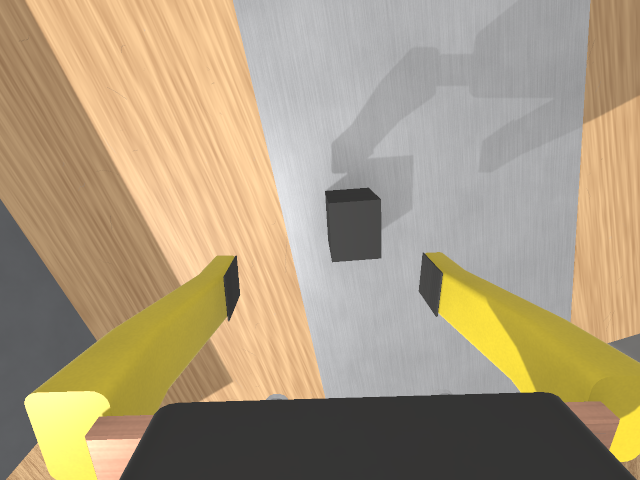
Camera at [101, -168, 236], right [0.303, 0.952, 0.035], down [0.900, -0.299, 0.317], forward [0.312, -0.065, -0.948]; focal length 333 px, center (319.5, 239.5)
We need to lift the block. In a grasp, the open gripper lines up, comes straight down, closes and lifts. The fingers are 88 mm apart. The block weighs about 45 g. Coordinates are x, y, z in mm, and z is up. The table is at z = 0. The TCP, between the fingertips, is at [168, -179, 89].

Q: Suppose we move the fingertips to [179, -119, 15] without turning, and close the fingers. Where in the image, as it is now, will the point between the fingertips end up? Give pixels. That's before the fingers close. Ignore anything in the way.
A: [411, 218]

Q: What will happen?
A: A finger hits the block on the way in.
